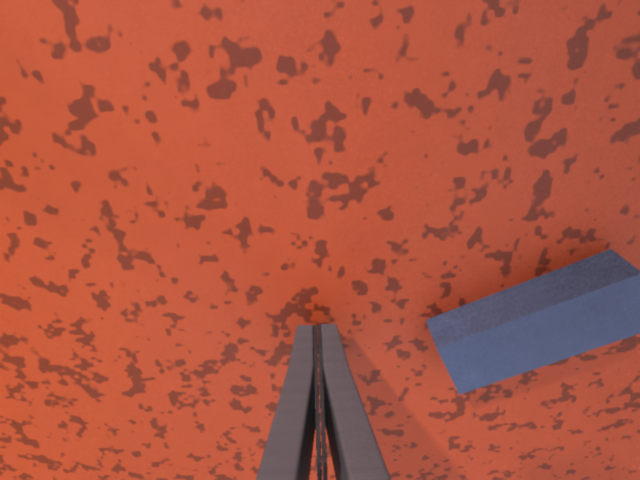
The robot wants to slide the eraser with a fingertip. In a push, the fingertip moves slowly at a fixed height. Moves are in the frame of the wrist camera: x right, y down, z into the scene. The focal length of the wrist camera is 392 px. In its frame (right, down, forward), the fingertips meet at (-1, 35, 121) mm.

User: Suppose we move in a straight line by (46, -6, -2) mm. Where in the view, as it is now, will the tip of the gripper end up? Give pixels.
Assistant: (469, 334)

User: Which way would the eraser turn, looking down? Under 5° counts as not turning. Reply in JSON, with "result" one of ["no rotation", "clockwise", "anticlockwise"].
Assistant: {"result": "no rotation"}
